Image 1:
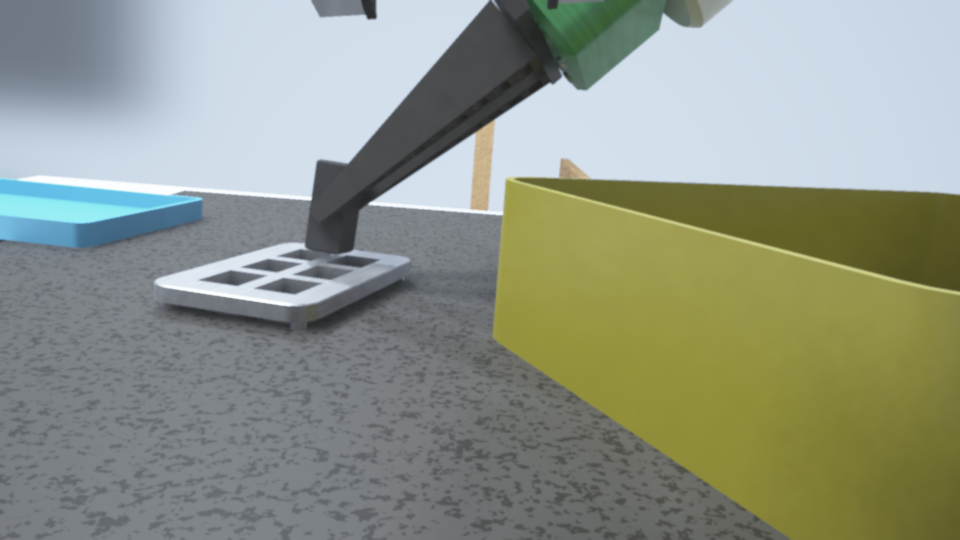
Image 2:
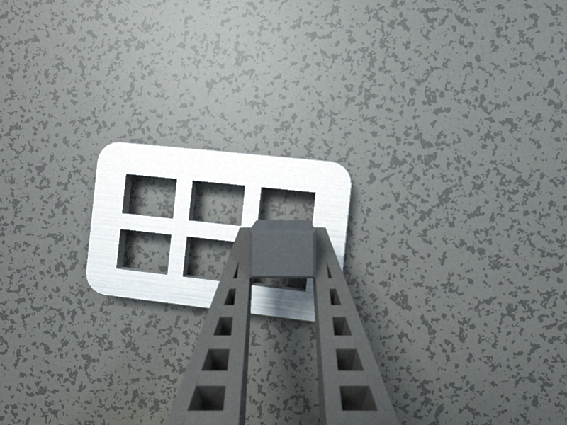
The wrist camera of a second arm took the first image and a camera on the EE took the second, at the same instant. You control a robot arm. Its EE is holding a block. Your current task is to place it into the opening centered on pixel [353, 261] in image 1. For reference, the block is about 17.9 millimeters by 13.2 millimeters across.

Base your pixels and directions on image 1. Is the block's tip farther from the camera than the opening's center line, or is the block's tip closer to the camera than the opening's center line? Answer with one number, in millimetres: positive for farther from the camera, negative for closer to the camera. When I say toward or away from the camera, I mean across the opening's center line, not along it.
4.3
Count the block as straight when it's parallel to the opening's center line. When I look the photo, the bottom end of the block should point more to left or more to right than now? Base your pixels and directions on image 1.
right
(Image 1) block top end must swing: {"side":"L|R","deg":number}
{"side":"L","deg":6}
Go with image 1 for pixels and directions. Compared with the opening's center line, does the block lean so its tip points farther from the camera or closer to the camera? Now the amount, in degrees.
4 degrees closer
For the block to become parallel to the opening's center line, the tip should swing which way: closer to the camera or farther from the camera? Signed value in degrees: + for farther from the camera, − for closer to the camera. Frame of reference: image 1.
4
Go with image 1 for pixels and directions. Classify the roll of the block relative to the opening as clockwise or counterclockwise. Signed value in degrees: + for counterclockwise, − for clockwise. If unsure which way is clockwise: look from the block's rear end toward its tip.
6
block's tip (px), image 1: (329, 250)
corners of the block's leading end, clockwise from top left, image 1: (307, 249), (322, 247), (350, 252), (336, 254)
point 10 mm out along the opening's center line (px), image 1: (354, 235)
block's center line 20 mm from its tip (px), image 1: (336, 198)
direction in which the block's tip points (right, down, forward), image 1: [-0.16, 0.98, 0.11]
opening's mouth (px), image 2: (280, 267)
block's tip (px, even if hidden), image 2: (282, 238)
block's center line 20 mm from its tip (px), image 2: (282, 247)
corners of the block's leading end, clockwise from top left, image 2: (259, 222), (306, 222), (306, 255), (259, 255)
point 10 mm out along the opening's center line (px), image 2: (276, 271)
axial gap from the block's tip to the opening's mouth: 2.7 mm
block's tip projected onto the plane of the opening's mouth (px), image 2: (283, 238)
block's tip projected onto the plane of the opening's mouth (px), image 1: (328, 257)
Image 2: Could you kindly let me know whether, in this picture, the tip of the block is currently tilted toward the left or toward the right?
The tip is tilted toward the left.
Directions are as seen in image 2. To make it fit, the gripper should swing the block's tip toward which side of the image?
Right
